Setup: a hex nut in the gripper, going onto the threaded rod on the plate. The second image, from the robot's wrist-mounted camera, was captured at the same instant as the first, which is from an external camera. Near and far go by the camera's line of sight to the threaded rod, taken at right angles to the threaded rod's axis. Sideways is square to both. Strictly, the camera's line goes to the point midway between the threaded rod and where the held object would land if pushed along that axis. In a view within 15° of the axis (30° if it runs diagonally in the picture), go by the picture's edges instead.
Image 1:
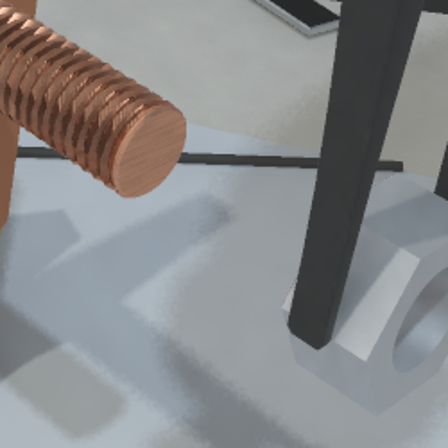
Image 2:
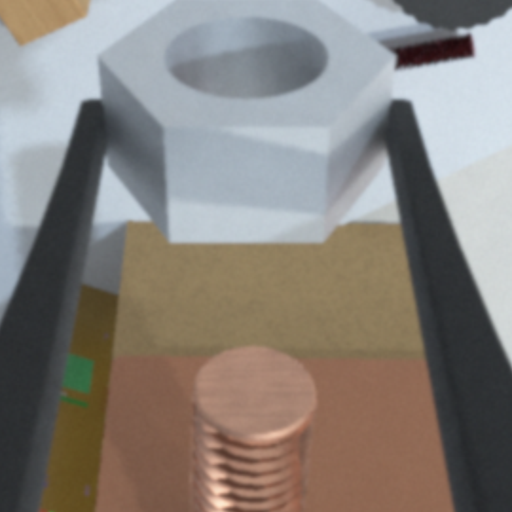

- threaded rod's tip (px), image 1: (152, 153)
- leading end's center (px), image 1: (345, 267)
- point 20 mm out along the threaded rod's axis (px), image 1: (220, 198)
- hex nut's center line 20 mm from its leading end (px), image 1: (427, 317)
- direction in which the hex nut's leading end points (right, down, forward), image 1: [-0.68, -0.39, 0.62]
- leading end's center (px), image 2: (246, 166)
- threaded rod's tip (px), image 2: (254, 388)
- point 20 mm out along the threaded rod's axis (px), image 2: (260, 310)
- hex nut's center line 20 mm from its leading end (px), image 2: (246, 57)
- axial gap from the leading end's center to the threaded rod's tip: 51 mm
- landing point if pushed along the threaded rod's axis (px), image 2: (234, 387)
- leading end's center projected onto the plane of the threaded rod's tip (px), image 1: (164, 149)

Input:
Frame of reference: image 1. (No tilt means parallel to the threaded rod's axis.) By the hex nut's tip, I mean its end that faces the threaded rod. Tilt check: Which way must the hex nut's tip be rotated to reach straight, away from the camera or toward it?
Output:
The tip must be rotated 2° away from the camera.

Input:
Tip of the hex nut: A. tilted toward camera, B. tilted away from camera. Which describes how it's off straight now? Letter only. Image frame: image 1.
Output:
A

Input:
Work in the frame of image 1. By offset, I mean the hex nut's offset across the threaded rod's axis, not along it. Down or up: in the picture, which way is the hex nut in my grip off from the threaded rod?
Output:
up

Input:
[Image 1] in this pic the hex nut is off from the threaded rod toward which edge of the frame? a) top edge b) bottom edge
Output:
a

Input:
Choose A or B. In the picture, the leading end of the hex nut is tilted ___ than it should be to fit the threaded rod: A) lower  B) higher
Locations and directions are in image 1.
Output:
A

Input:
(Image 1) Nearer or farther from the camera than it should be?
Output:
farther

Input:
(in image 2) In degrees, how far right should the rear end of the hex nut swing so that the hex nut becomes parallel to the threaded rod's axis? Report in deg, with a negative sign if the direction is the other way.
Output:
2

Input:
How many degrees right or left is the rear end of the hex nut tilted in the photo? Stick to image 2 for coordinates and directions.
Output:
2° left.
